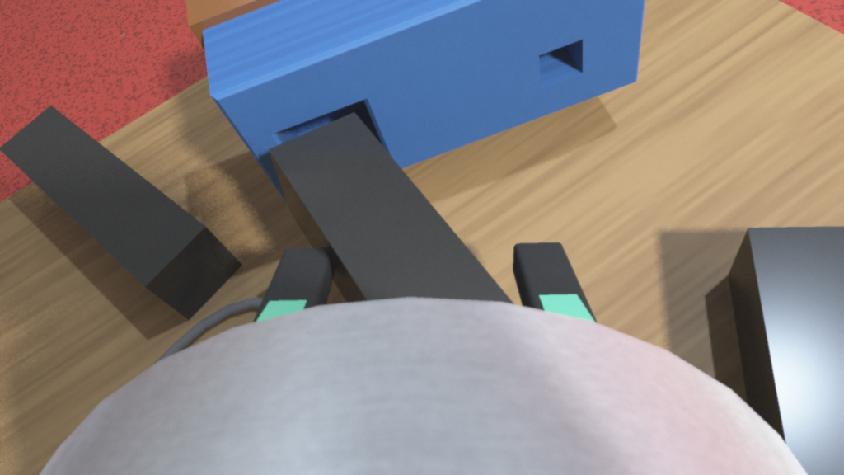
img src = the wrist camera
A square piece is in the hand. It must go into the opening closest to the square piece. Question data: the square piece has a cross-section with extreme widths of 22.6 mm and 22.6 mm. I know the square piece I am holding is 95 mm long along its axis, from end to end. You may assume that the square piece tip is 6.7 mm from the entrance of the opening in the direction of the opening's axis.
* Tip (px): (321, 163)
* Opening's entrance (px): (335, 149)
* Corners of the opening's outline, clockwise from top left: (276, 135), (364, 102), (389, 160), (310, 190)
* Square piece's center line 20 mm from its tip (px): (357, 214)
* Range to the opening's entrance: 16.5 cm
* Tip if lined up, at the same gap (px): (340, 167)
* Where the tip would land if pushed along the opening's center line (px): (316, 145)
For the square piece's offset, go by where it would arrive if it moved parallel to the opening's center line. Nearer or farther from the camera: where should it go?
farther
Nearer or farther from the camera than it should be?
nearer
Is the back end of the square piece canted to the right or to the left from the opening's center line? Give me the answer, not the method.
Right
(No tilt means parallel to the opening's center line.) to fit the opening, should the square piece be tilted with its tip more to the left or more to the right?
right
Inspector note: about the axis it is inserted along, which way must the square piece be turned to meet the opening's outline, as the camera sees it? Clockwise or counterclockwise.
counterclockwise
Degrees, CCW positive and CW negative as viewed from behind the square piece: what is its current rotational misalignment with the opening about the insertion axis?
-11°
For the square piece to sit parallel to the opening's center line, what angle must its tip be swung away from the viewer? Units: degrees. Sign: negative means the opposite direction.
-3
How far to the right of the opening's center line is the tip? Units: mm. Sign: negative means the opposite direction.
-5
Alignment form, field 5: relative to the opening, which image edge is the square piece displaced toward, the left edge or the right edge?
Left edge
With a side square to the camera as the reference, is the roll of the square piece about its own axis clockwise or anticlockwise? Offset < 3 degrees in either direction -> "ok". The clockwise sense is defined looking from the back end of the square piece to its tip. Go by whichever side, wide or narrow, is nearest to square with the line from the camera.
Clockwise
